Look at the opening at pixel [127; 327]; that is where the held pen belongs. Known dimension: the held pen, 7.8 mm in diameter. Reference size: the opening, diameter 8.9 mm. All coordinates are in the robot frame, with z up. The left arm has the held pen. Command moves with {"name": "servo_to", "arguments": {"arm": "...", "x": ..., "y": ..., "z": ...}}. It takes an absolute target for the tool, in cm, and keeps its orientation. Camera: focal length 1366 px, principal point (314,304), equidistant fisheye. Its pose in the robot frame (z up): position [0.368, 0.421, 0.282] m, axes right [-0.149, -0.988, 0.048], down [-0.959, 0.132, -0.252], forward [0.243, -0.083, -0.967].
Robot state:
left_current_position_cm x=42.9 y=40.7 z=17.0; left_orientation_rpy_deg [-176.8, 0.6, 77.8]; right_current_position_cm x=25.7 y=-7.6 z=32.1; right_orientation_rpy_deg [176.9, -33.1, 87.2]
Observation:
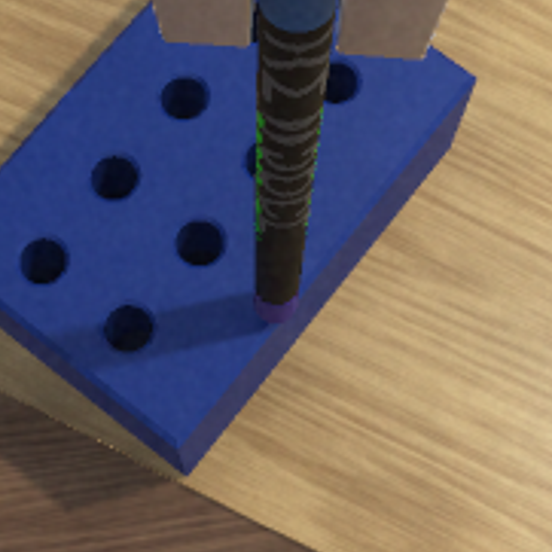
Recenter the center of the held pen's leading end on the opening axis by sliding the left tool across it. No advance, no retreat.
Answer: {"name": "servo_to", "arguments": {"arm": "left", "x": 42.9, "y": 43.4, "z": 17.0}}
